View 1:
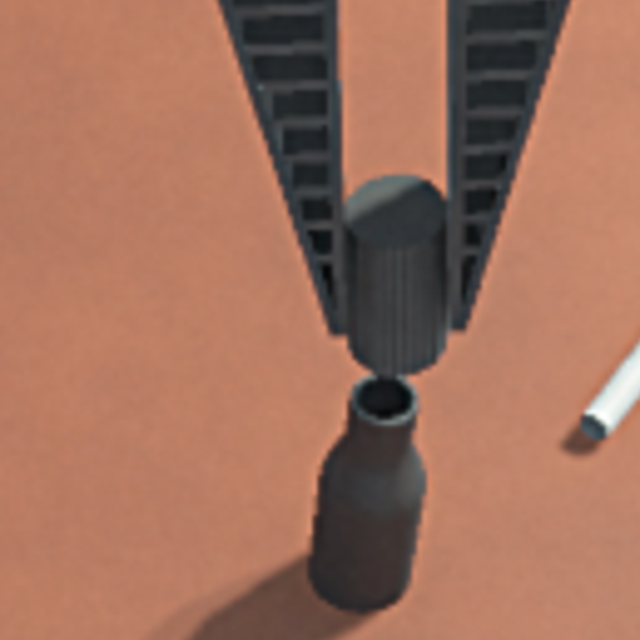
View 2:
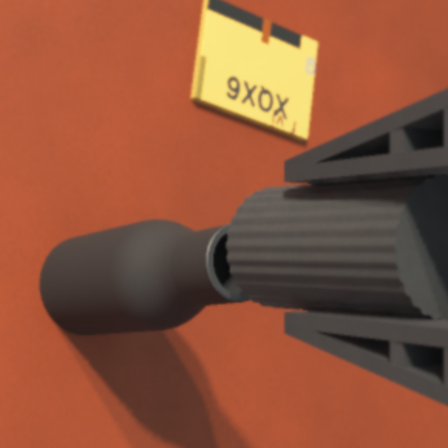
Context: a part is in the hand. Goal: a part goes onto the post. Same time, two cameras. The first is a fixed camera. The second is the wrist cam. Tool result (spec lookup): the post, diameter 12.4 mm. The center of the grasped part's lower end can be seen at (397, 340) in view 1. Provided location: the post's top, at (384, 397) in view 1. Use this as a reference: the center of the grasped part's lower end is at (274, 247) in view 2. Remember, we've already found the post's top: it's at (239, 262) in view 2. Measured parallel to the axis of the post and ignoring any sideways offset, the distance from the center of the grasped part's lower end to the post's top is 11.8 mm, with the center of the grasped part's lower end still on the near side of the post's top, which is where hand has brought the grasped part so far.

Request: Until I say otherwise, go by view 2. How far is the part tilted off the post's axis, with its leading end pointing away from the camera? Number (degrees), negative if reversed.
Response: 1
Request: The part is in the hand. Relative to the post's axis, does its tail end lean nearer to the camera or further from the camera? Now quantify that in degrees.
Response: Nearer, 1°
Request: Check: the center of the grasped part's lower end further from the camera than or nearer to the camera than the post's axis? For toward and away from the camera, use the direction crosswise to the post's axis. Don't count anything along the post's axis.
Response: Nearer
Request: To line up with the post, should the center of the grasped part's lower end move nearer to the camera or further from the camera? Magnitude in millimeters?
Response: Further, 2.6 mm
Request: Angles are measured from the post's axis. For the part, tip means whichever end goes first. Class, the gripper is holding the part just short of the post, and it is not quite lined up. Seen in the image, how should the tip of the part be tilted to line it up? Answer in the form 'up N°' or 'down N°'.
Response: down 6°
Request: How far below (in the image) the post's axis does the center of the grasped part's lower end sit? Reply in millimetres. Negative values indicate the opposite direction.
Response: -1.4
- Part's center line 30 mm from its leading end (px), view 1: (396, 217)
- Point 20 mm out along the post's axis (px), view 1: (395, 319)
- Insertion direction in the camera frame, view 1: [0.03, 0.56, 0.83]
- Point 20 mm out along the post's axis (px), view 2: (328, 249)
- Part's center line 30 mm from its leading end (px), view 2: (437, 247)
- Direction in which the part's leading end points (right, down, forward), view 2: [-0.54, 0.00, 0.84]
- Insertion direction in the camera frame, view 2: [-0.54, 0.10, 0.84]
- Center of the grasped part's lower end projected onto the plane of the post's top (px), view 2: (224, 255)
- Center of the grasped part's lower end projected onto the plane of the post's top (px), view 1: (390, 385)
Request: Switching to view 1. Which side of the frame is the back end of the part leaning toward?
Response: Left
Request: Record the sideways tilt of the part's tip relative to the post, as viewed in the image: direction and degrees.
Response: Right, 6°
